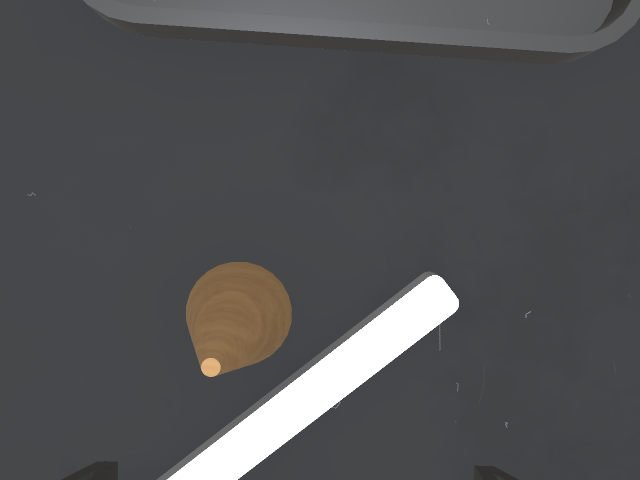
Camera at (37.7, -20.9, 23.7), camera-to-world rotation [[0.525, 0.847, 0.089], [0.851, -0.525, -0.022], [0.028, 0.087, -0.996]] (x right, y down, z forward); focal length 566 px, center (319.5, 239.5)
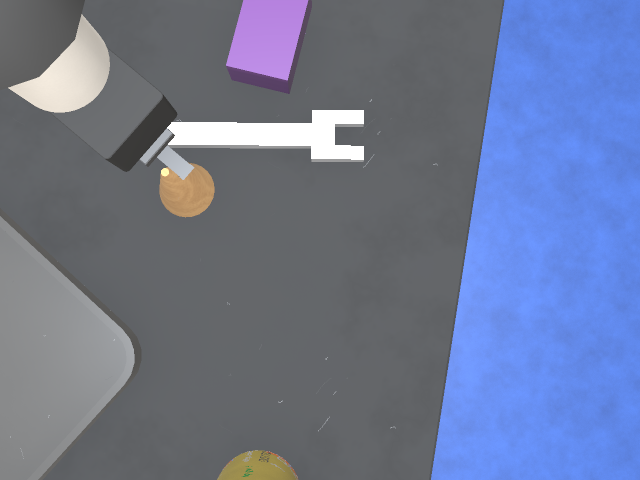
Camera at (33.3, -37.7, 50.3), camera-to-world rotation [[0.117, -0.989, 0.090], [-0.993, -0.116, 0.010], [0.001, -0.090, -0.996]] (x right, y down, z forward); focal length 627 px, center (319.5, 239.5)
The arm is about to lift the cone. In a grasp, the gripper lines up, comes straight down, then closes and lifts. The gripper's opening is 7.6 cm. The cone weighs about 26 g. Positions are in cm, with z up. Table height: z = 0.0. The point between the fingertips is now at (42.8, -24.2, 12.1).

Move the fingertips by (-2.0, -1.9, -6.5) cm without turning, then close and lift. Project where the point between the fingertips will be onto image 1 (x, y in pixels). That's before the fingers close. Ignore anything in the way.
(218, 355)

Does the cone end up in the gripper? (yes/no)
yes
